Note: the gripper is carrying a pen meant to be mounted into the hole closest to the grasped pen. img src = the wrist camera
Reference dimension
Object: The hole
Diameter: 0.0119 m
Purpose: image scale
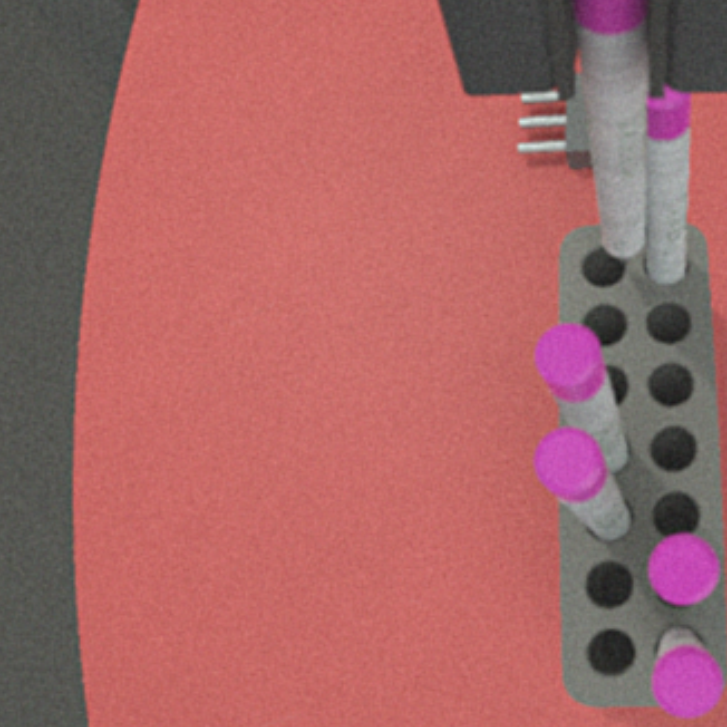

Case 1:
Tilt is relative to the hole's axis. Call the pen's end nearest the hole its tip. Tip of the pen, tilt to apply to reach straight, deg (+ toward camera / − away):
6°
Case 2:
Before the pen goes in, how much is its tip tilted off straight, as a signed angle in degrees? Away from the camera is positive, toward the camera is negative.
+6°
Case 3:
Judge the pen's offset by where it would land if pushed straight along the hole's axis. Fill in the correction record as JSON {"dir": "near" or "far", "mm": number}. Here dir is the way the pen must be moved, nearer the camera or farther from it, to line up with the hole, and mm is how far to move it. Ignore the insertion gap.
{"dir": "far", "mm": 1.3}
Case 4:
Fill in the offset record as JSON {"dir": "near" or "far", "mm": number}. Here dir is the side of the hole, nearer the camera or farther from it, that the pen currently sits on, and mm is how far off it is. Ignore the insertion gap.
{"dir": "near", "mm": 1.3}
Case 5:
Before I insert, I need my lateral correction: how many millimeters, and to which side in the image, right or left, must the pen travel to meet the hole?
5.7 mm, left
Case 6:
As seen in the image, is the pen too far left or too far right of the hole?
Too far right
